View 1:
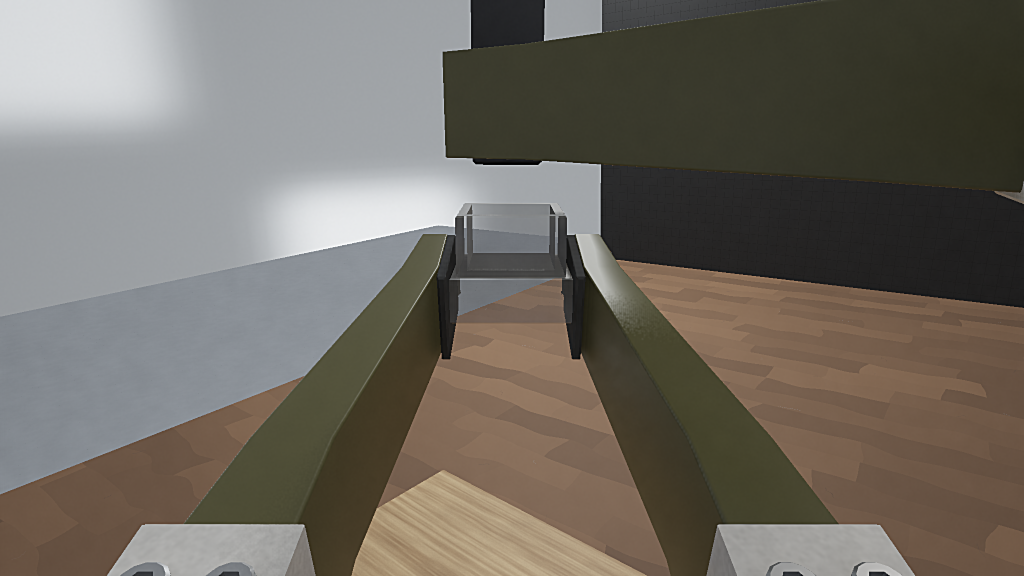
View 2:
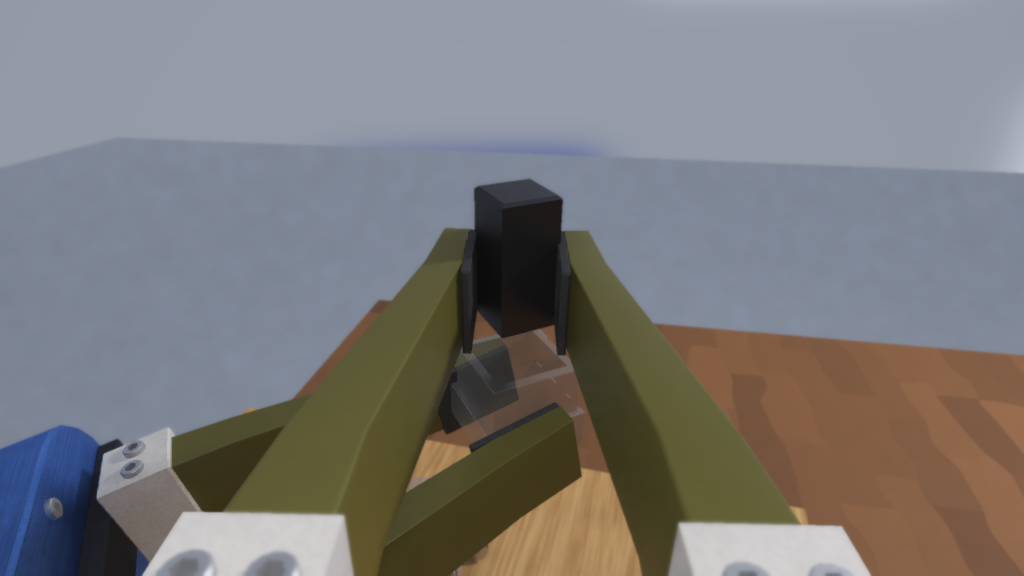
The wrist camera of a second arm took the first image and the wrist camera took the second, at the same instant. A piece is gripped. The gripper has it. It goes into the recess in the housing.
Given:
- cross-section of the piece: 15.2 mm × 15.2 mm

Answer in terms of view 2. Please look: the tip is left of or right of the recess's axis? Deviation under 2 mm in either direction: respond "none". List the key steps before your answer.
Tip at [515, 319], recess at [516, 355]
Gap along the axis ≈ 10.6 mm
Pushed straight in, it lands at [514, 353]
Its miss has a component of 1.5 px left
Scale that way ≈ 3.79 px/mm
Offset = 1.5 / 3.79 = 0.4 mm
Answer: none
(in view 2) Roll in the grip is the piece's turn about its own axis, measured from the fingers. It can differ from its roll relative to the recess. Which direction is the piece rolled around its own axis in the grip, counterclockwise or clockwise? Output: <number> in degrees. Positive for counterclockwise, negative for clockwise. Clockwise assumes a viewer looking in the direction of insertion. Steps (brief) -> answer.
Across its tip, its midline runs from [491, 325] to [538, 313]
Square in the fingers, that would run from [488, 318] to [541, 319]
So it's rolled about 27° counterclockwise
Answer: 27
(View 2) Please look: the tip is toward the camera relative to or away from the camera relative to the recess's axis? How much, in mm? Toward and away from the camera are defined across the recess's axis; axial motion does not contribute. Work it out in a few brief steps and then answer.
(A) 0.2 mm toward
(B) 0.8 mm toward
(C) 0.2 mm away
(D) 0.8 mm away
View 2: tip at [515, 319], recess at [516, 355]
View 1: tip at [507, 163], recess at [511, 208]
Let g be the gap along the axis, d the offset away from view 2's camera, and s the offset to the right in view 2
s ≈ -0.4 mm
In view 2 it looks 9.2 mm out along the axis: 0.83 g + 0.56 d = 9.2
In view 1 it looks -0.9 mm across the axis (right is positive): -0.89 d + 0.46 s = -0.9
Solving: g = 10.5 mm, d = 0.8 mm
Answer: D
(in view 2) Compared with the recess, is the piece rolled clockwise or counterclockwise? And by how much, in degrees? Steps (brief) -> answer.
Across its tip, its midline runs from [491, 325] to [538, 313]
Matched to the recess, that would run from [491, 325] to [538, 313]
So it's rolled about 0°
Answer: 0 degrees
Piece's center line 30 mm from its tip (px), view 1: [507, 22]
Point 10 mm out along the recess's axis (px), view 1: [511, 165]
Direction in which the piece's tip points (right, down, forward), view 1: [-0.01, 0.96, 0.26]
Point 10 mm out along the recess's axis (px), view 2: [516, 322]
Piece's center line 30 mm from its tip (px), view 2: [517, 208]
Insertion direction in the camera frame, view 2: [-0.01, 0.89, 0.46]
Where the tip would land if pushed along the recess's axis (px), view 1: [507, 208]
